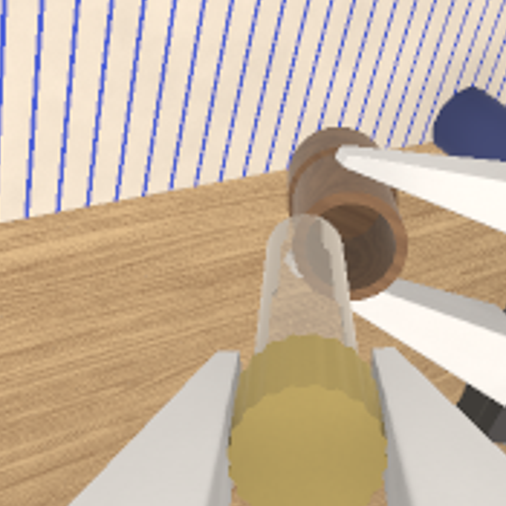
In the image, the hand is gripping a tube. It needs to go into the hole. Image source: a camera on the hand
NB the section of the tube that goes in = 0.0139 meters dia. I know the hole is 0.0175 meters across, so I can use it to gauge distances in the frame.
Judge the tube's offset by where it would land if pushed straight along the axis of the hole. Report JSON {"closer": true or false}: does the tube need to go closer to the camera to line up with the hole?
{"closer": false}

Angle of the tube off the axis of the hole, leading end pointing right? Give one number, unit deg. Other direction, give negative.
0.0

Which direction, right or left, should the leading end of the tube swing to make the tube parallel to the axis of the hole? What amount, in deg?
0.0°

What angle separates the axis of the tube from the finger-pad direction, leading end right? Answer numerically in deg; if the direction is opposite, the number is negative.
0.1
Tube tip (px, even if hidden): (304,249)
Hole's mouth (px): (350,247)
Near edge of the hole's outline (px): (346,203)
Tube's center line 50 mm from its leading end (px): (306,365)
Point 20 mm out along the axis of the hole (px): (356,284)
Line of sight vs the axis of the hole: 18.6°
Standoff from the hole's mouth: 6 mm
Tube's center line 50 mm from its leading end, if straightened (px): (306,369)
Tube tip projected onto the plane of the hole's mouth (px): (304,239)
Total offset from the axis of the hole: 9 mm
